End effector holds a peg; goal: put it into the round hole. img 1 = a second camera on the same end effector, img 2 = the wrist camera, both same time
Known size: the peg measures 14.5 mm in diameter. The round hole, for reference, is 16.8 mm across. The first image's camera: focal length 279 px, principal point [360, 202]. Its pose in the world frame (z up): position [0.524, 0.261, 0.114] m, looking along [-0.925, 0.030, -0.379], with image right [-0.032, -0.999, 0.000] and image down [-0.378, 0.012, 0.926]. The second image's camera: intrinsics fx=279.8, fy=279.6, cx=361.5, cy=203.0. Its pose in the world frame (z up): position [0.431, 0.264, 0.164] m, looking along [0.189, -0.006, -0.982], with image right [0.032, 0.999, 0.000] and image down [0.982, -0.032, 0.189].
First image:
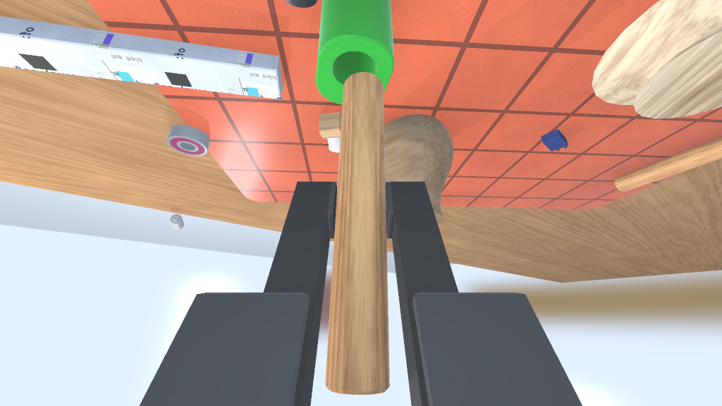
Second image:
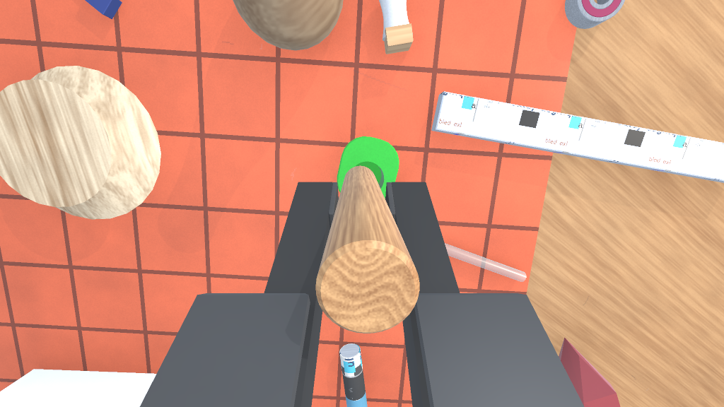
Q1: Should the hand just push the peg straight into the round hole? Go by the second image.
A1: Not yet. Swing the peg's rear end 3.0° up in the image, pivoting on its tip. Move the peg 3.3 mm right. Then guide it straight in.
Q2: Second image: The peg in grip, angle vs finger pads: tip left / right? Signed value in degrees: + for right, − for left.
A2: -1.1
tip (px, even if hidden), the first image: [363, 87]
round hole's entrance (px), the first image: [354, 70]
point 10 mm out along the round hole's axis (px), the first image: [354, 90]
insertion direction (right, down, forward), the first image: [0.00, -0.93, 0.38]
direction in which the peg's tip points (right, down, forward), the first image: [0.02, -0.90, 0.43]
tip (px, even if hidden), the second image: [359, 181]
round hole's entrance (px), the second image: [366, 178]
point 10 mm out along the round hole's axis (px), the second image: [367, 181]
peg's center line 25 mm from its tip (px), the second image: [360, 192]
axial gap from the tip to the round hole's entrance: 8.6 mm
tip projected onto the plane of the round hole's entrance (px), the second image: [360, 179]
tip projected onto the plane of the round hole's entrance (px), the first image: [363, 69]
